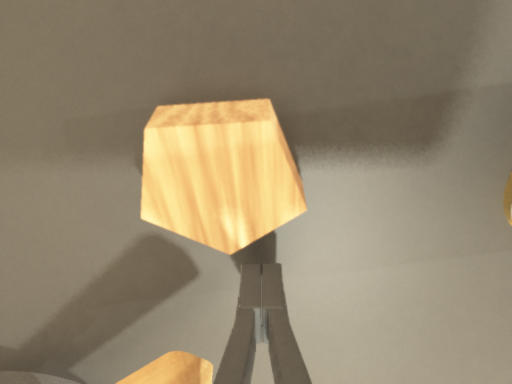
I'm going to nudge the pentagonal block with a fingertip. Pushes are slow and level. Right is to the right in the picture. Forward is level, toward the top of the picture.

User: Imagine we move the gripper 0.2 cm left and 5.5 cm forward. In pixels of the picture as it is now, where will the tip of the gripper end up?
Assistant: (258, 176)

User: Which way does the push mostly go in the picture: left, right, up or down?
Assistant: up

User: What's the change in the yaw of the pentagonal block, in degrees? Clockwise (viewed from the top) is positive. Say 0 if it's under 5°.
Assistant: -20

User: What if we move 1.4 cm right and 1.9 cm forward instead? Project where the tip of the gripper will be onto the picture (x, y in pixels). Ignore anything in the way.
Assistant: (299, 251)

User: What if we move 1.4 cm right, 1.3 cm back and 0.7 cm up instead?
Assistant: (294, 314)
